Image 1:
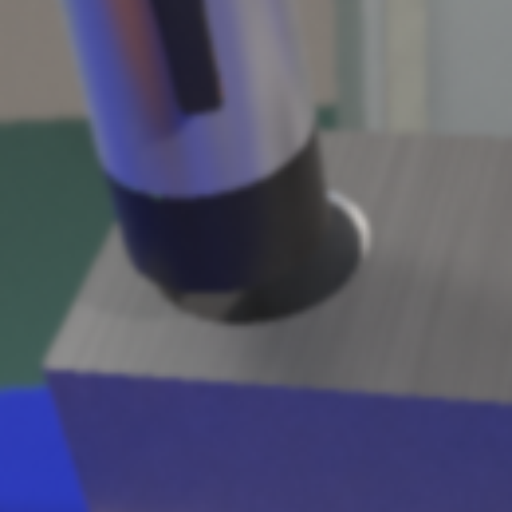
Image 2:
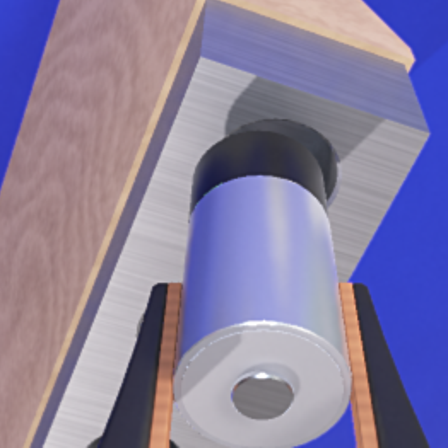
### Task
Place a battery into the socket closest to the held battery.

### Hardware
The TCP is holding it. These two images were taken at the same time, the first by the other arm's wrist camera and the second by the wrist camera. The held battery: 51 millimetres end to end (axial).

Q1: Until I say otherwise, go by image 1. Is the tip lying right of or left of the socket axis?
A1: left

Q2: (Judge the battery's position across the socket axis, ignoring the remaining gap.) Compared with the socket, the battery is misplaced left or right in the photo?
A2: Left

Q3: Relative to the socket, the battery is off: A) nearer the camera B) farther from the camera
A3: A

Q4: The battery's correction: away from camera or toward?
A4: Away from the camera.
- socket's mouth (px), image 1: [259, 249]
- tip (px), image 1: [228, 226]
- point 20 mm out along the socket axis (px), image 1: [233, 122]
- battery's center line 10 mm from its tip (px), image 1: [214, 162]
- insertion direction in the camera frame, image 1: [0.13, 0.78, 0.61]
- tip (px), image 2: [257, 185]
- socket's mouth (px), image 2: [274, 176]
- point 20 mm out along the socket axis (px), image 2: [277, 239]
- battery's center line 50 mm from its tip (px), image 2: [262, 391]
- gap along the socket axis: 7.3 mm
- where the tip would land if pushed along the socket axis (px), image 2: [257, 164]
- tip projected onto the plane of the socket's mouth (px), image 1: [237, 271]

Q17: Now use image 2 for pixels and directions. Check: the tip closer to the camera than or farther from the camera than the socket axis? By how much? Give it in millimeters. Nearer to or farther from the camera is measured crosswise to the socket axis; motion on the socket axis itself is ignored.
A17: closer, 3.3 mm

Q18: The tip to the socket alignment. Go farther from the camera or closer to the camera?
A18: farther
